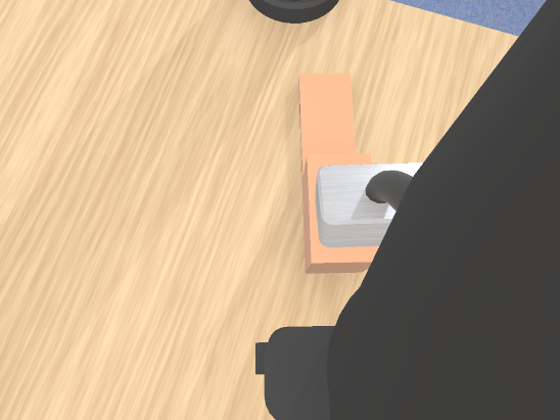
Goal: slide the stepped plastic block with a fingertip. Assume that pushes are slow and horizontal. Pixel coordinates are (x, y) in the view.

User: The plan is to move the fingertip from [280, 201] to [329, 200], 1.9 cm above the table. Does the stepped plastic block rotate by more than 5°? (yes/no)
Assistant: no
